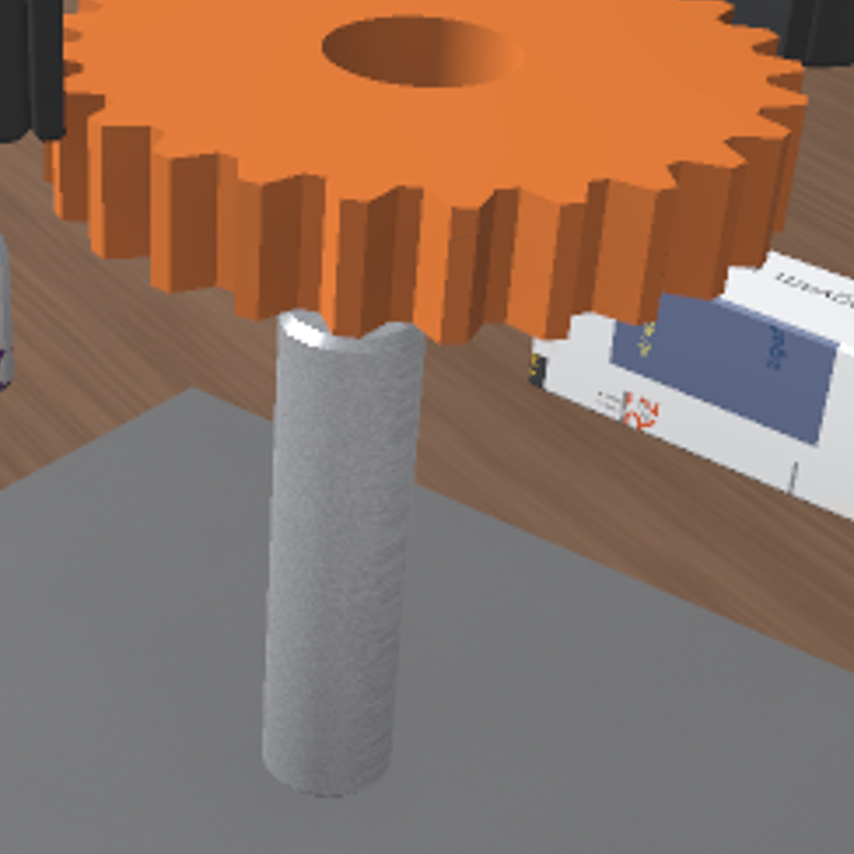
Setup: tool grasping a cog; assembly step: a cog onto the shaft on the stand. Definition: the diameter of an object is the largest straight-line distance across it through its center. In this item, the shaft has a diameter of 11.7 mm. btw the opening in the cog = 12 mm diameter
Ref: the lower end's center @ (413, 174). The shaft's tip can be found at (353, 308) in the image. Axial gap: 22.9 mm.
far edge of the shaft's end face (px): (356, 280)
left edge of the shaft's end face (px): (290, 304)
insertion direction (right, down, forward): [-0.04, 0.81, 0.58]
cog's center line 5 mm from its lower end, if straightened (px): (419, 95)
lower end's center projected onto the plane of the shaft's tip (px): (389, 492)
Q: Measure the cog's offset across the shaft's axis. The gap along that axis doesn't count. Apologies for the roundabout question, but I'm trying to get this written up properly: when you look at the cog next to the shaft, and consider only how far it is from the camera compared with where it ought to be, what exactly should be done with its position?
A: Move it farther from the camera
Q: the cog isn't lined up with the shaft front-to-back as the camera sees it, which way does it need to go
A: back, away from the camera
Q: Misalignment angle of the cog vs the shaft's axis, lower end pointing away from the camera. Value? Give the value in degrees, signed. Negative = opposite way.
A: 0
